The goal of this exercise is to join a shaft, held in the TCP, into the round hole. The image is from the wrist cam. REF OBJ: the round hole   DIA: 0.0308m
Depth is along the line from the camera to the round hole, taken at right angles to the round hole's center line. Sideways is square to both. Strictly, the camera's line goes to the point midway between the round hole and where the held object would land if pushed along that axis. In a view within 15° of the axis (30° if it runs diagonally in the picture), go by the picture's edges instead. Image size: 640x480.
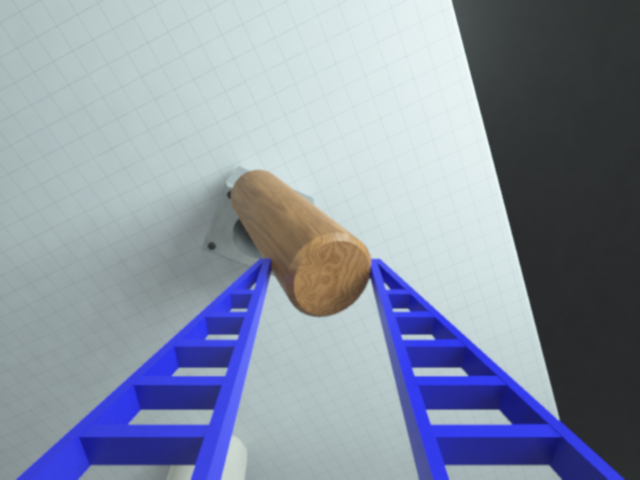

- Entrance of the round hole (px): (257, 235)
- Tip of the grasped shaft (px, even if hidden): (257, 195)
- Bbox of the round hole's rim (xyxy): [232, 211, 283, 258]
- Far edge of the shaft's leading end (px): (251, 217)
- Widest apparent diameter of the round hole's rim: 51 px
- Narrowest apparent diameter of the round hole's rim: 46 px
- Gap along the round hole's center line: 6.4 mm
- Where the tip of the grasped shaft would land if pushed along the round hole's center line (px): (258, 192)
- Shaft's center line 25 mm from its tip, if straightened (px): (252, 208)
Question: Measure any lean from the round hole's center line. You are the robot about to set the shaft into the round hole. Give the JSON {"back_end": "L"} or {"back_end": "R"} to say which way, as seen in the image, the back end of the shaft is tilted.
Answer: {"back_end": "R"}
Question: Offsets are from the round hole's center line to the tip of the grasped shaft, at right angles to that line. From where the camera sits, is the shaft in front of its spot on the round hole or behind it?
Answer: in front
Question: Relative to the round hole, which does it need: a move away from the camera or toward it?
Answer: away
